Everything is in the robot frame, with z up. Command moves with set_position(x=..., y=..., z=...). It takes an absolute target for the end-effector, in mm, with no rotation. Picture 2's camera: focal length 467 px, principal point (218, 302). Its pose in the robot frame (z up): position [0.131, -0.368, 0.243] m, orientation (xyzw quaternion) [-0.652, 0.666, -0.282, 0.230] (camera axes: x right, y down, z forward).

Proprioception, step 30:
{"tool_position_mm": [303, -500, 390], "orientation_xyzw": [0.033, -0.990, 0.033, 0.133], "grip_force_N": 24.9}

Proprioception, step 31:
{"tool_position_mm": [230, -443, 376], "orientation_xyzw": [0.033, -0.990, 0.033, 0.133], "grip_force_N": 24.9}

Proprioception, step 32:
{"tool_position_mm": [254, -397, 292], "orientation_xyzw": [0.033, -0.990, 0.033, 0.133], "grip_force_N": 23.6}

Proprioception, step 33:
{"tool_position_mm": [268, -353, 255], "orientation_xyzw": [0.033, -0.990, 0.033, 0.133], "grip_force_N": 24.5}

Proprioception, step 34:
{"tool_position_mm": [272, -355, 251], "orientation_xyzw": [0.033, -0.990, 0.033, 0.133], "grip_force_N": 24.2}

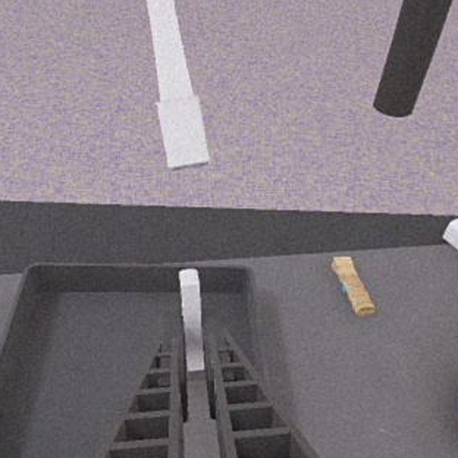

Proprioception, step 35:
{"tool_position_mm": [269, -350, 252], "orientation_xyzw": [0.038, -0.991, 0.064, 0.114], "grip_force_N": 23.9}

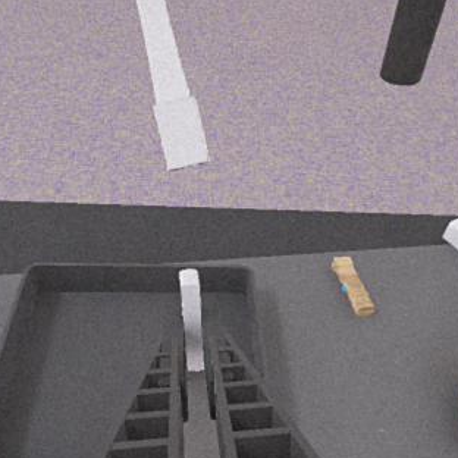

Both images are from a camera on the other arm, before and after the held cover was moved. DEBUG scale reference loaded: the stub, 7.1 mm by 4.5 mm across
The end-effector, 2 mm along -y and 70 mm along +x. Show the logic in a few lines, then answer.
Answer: Now at [269, -350, 252]
Move by [70, -2, 0]
x: 269 + 70 = 339
y: -350 - 2 = -352
z: 252 + 0 = 252
Answer: set_position(x=339, y=-352, z=252)
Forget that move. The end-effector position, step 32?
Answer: [254, -397, 292]
